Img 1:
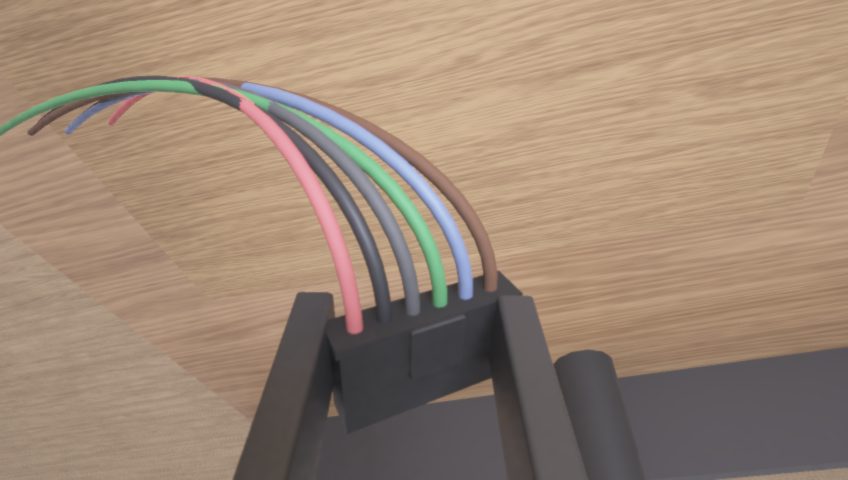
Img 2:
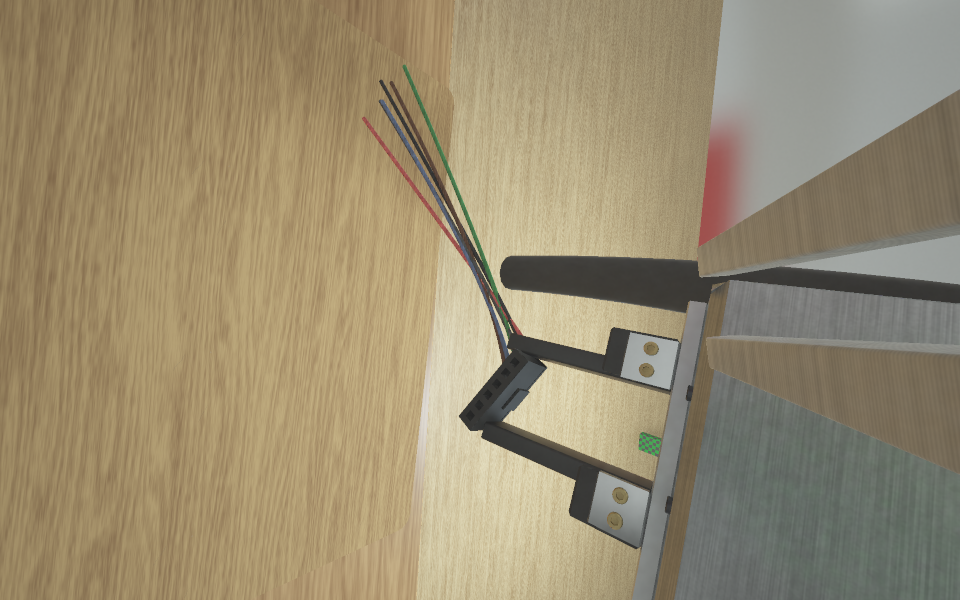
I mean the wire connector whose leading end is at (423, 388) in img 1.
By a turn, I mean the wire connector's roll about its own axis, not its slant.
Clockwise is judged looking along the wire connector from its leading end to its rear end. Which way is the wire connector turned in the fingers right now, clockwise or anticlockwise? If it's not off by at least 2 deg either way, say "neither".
clockwise
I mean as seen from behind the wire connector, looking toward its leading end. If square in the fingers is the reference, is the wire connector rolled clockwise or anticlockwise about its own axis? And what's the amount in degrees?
anticlockwise, 26 deg
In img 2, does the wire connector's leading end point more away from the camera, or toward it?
toward
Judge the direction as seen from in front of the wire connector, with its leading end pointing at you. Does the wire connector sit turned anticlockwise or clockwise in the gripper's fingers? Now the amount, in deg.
clockwise, 26 deg
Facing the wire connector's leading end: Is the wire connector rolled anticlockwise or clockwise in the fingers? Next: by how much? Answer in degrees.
clockwise, 26 deg
